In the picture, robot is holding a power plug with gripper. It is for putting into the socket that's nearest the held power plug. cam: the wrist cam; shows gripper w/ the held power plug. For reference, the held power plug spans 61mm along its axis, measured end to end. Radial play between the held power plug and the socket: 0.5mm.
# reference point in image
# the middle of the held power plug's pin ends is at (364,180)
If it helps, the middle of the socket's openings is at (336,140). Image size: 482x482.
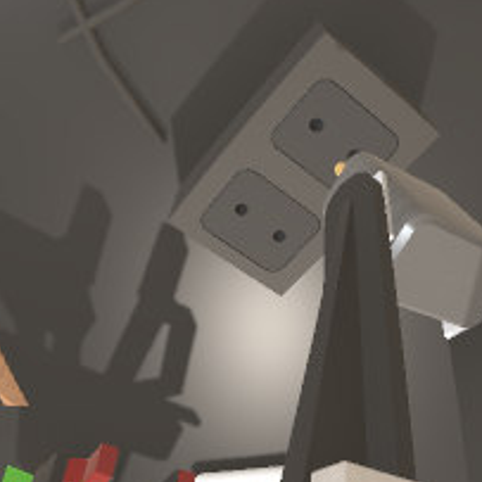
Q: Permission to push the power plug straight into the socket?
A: Not yet. Tilt the power plug's tail end 10° to the left, pivoting on its tip. Roll it 10° clockwise, as seen from its tail end. Shift the power plug 5 mm to the left and 5 mm toward the viewer. Then guide it straight in.

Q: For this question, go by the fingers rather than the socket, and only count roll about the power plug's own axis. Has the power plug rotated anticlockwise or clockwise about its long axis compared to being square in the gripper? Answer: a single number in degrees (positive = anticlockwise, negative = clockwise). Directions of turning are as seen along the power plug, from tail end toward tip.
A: 10

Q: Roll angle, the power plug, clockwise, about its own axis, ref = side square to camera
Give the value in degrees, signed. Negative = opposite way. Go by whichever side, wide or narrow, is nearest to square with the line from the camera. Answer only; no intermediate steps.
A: -20
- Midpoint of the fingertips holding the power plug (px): (412,229)
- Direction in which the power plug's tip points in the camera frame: [-0.26, -0.42, 0.87]
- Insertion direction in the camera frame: [-0.08, -0.47, 0.88]
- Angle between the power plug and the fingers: 23°
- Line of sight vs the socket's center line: 21°
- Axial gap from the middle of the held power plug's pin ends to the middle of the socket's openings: 29 mm
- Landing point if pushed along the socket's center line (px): (353,148)
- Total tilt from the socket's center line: 11°
